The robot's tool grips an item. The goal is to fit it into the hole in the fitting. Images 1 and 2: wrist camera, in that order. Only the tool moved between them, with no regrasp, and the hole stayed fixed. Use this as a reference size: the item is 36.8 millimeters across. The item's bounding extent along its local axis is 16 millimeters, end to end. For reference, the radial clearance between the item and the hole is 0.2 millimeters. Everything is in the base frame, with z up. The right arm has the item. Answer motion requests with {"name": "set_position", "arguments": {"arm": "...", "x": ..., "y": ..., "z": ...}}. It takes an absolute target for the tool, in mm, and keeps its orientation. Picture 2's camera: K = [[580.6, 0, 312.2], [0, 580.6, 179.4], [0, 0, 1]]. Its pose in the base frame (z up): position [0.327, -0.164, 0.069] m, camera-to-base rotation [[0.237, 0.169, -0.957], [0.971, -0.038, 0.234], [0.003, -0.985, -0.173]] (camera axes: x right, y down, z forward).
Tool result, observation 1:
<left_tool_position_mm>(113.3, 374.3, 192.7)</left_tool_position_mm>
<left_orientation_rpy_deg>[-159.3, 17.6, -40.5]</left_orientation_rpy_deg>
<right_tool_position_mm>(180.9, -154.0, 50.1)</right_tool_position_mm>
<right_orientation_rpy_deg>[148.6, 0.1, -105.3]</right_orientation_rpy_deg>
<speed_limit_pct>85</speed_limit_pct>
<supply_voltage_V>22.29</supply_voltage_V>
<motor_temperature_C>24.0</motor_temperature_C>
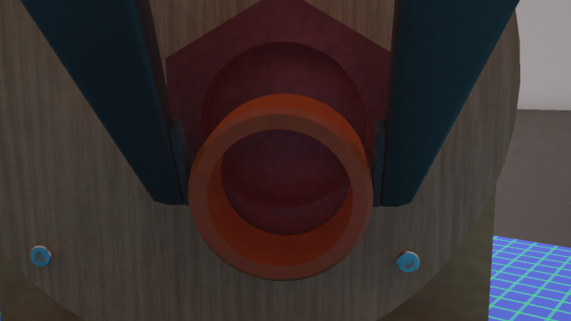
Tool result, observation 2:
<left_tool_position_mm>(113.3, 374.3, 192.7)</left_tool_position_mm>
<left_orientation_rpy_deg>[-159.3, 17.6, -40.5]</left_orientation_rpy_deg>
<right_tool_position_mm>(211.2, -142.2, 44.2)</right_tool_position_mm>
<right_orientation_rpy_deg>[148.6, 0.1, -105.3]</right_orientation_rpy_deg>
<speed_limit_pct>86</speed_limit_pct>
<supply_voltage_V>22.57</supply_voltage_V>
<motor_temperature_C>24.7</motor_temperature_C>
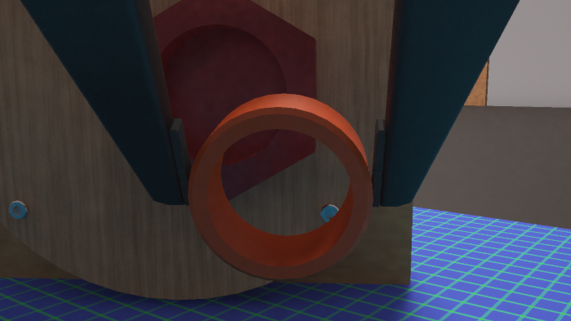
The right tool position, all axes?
(211.2, -142.2, 44.2)
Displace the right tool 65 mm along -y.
{"name": "set_position", "arguments": {"arm": "right", "x": 211.2, "y": -207.2, "z": 44.2}}
